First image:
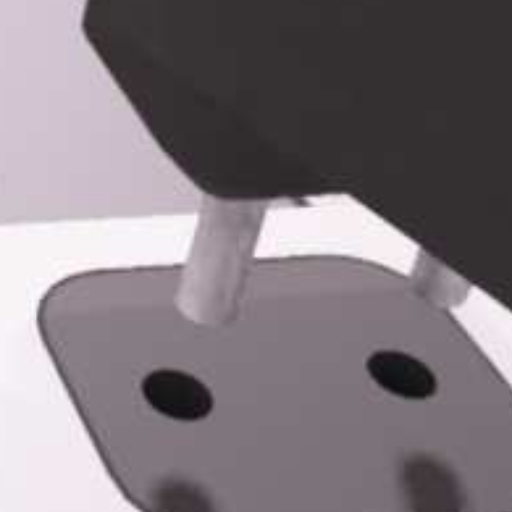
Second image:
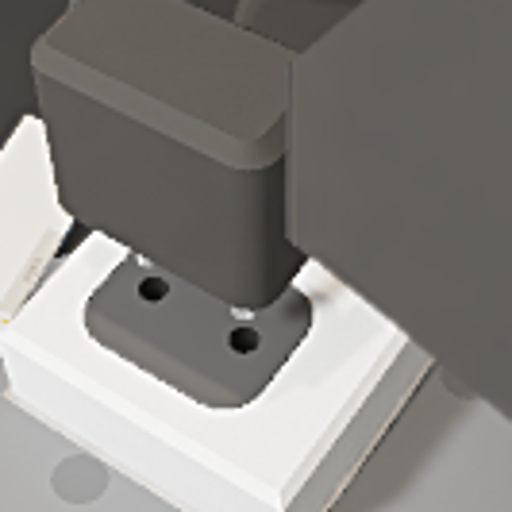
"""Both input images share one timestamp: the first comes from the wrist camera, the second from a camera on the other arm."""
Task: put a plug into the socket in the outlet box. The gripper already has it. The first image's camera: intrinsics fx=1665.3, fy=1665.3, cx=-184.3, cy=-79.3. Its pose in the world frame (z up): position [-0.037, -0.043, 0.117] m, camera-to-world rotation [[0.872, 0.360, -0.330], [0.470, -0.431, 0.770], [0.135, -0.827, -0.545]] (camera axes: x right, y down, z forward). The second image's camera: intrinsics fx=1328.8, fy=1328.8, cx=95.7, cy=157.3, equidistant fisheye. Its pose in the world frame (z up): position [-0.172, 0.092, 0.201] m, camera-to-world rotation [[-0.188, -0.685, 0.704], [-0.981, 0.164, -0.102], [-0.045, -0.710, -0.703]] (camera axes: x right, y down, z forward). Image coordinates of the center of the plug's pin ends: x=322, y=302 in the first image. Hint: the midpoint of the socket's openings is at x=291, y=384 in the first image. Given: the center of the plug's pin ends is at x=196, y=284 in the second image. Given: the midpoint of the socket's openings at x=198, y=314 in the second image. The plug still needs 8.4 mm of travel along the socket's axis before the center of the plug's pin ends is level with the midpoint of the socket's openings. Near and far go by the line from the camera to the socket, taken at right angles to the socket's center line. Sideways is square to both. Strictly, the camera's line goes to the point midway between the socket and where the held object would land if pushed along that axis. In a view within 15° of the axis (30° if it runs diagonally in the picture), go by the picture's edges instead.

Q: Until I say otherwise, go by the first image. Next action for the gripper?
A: It's lined up and straight, so push it straight in.
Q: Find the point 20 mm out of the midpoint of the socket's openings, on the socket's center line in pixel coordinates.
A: x=361, y=170
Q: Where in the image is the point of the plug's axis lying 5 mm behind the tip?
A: x=339, y=248
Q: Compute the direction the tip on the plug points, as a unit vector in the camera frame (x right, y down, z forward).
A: [-0.11, 0.88, 0.47]
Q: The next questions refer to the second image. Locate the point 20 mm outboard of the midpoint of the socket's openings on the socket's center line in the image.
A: x=192, y=243
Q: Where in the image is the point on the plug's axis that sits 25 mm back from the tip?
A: x=189, y=189
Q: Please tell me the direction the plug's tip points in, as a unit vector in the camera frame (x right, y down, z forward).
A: [0.10, 0.65, 0.75]
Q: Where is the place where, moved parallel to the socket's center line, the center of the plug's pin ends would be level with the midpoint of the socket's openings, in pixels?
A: x=198, y=312
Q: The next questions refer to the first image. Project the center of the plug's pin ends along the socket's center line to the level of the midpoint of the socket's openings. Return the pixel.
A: x=294, y=387
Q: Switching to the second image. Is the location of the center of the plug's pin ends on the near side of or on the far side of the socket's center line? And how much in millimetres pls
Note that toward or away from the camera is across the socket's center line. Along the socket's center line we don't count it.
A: Far side, 0.3 mm
